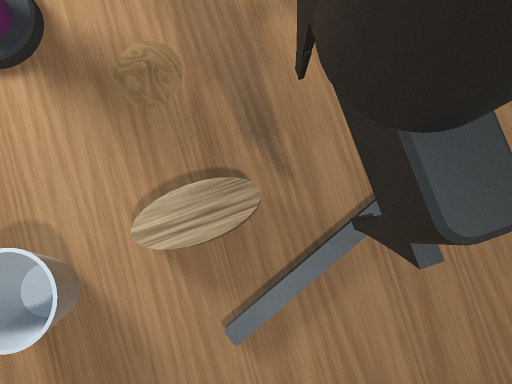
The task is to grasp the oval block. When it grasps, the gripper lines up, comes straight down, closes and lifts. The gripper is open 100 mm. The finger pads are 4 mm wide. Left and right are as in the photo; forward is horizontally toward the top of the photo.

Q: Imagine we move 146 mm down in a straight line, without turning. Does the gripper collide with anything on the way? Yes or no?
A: Yes
